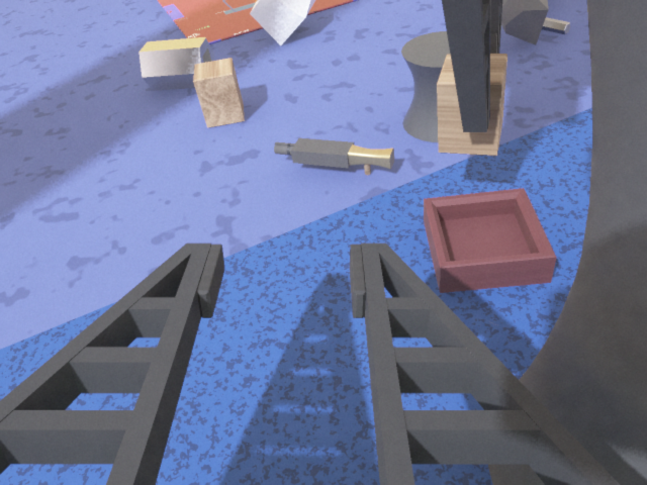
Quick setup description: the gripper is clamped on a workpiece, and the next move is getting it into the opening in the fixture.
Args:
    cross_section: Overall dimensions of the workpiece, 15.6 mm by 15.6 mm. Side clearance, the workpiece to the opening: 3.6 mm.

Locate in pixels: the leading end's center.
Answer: (470,138)
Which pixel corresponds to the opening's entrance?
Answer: (485,224)
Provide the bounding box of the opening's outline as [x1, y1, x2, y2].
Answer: [436, 194, 540, 257]
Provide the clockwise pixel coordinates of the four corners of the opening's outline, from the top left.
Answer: (436,203), (516,194), (540,248), (450,257)
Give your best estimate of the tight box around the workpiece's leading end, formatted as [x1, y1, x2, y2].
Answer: [440, 123, 500, 155]
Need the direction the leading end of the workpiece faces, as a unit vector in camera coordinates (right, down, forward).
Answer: [0.16, 0.71, 0.69]
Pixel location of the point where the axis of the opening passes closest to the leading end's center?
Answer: (489,179)
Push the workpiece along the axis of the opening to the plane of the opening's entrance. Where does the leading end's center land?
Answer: (468,182)
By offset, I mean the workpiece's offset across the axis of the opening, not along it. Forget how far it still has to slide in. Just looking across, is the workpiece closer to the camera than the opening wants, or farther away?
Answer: farther away
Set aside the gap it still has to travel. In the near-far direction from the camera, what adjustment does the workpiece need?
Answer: Move it nearer the camera.
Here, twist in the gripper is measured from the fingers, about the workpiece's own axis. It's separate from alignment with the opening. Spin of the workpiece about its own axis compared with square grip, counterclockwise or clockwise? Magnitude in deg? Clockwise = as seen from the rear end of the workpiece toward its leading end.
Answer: 0 deg
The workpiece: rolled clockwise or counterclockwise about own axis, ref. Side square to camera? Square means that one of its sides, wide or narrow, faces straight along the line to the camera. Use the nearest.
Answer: Clockwise
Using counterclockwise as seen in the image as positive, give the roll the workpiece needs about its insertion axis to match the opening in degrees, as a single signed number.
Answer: 19
